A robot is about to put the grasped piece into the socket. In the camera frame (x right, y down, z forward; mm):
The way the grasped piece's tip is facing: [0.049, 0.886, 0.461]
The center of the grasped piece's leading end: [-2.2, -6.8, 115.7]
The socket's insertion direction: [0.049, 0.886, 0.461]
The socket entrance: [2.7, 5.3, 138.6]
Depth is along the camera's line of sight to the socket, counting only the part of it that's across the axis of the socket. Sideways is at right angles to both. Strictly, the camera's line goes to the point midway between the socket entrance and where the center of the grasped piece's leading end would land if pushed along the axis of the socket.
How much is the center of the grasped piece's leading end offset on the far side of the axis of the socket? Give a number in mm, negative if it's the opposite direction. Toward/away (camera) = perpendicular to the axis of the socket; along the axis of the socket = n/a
-14.6
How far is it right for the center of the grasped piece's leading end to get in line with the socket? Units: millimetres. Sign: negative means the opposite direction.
4.2
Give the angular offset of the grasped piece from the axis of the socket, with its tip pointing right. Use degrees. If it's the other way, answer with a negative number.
0
